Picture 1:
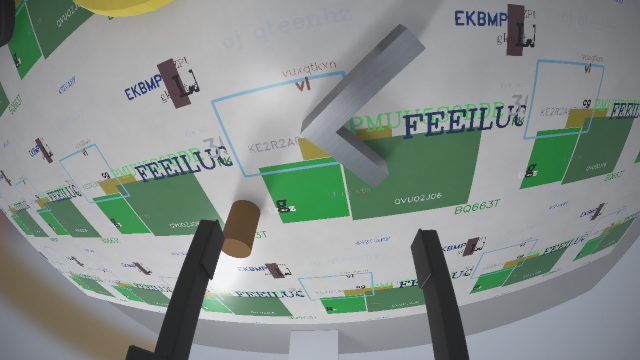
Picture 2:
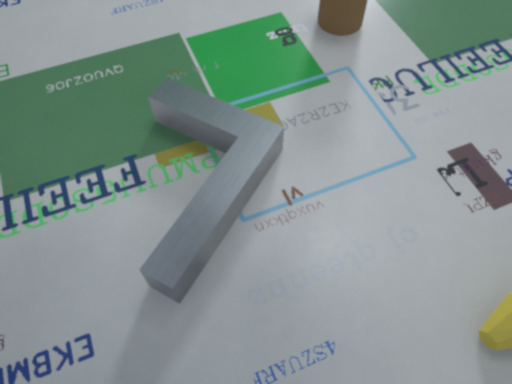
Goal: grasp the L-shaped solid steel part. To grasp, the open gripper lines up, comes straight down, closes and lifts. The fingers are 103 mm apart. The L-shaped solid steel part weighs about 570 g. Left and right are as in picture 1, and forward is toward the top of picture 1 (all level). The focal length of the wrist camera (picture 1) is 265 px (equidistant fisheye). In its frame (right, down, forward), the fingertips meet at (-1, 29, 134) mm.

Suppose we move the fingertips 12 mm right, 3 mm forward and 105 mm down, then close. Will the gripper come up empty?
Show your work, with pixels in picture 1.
Open fingertips: (274, 126) and (399, 132)
Their height above the table: 9 mm
Way in: clear.
The fingers overlap it by 13 mm from their tips.
Width at the pads: 42 mm
Once gripped, the pads press on it about 20° from head-on.
Weight: about 570 g
Center of mass: (357, 113), 29 mm horizontally from the middle of where it's gripped
The pads can hold that.
Answer: No.

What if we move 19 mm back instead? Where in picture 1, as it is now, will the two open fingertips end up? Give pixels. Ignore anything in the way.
(230, 249) and (405, 257)

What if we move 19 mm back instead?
(230, 249) and (405, 257)

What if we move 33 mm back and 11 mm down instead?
(239, 248) and (397, 255)

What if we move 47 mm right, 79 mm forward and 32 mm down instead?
(309, 54) and (510, 83)
